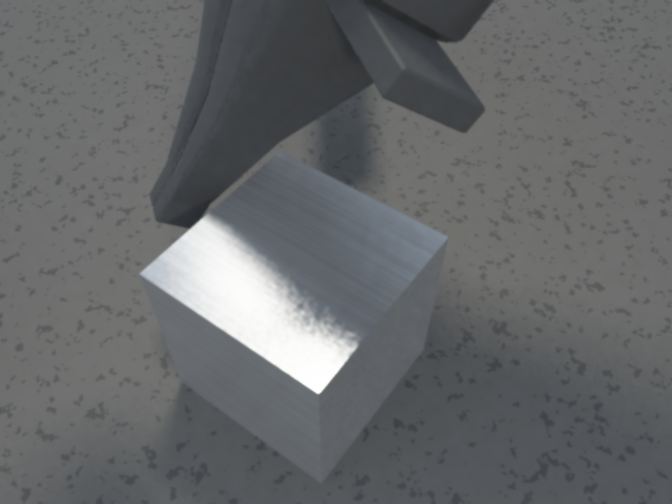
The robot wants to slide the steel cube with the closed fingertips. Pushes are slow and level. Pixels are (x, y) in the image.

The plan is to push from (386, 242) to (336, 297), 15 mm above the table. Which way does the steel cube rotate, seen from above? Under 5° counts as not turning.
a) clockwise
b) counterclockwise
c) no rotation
c
